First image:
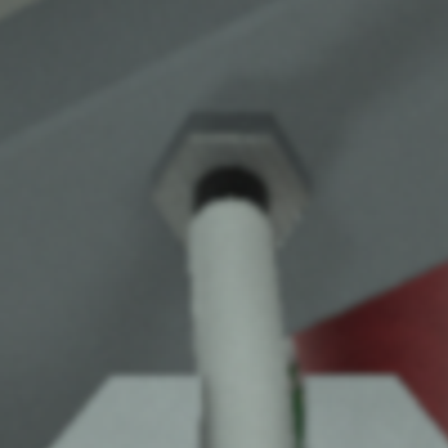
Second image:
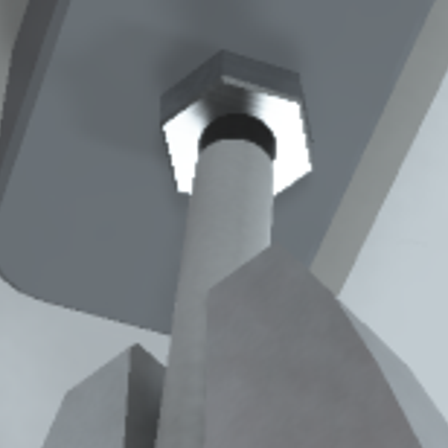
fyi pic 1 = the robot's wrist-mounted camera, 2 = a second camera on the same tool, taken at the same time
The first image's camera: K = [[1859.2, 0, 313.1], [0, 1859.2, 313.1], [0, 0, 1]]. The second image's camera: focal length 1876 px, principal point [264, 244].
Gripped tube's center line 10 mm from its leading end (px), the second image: [227, 235]
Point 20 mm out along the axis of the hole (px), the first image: [230, 315]
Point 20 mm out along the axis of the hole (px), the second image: [241, 273]
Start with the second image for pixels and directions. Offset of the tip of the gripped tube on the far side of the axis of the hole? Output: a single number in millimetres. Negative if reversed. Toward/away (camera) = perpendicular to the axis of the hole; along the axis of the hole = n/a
-1
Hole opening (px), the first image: [230, 201]
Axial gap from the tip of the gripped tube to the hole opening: 5 mm
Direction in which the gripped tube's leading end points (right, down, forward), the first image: [-0.08, -0.58, 0.81]
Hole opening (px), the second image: [237, 147]
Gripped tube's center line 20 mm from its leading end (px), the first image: [241, 365]
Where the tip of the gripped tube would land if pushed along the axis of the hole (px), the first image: [229, 206]
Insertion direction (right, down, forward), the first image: [-0.04, -0.54, 0.84]
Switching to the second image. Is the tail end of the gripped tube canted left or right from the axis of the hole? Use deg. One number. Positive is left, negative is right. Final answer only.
4
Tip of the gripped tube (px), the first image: [229, 234]
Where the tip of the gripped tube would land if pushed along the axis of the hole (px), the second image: [233, 143]
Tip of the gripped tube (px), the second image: [234, 173]
